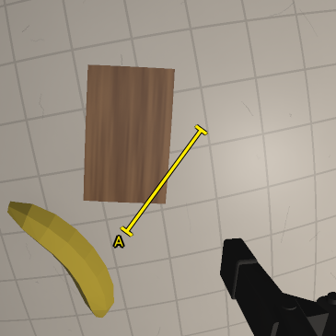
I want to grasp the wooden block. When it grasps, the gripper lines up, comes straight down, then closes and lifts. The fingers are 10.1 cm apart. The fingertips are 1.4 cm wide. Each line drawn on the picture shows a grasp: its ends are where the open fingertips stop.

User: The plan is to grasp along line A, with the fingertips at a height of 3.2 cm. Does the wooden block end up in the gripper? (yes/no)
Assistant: no
